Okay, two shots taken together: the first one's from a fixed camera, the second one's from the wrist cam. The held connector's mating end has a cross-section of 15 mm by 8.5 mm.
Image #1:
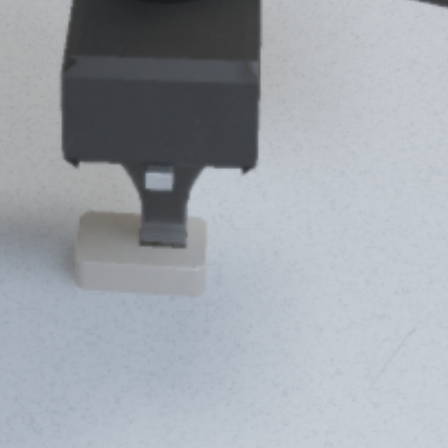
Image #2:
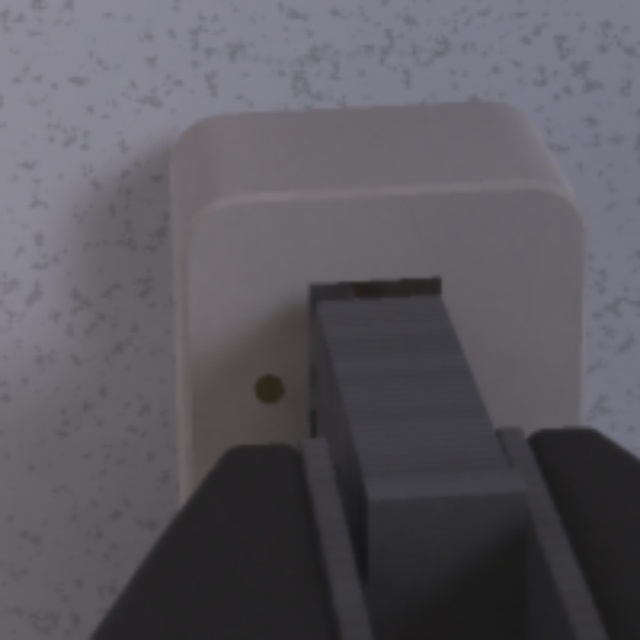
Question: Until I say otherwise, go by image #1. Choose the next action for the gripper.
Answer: It's lined up and straight, so push it straight in.
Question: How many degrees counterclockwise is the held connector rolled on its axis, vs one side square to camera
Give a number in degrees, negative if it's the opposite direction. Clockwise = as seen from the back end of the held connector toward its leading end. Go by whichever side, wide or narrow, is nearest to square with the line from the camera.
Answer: -2
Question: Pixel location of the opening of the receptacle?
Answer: (163, 238)
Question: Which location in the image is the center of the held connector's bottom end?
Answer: (163, 234)
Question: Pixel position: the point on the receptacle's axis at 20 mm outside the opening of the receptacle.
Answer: (164, 191)
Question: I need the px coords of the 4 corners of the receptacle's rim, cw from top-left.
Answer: (140, 228), (187, 231), (186, 248), (139, 245)
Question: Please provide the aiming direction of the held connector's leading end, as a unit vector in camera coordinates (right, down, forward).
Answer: [0.08, 0.83, 0.55]
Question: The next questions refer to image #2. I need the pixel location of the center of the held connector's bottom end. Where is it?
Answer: (377, 393)
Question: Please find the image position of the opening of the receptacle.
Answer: (375, 382)
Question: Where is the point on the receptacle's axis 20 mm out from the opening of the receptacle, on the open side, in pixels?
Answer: (438, 596)
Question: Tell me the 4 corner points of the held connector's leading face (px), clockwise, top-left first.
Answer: (315, 299), (439, 292), (438, 485), (317, 492)
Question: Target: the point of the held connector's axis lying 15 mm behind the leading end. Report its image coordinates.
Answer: (425, 550)
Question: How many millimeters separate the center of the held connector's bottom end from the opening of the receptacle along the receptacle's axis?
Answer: 1.5 mm
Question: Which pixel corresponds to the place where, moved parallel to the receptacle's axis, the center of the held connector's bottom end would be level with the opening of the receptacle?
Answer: (373, 379)
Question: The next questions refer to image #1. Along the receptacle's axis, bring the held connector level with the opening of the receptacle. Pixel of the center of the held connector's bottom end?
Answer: (163, 238)
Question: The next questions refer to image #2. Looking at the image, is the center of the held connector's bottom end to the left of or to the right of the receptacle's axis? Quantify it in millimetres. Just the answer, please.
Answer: 0.1 mm left
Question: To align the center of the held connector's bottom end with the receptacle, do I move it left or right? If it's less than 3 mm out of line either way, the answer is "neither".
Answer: neither
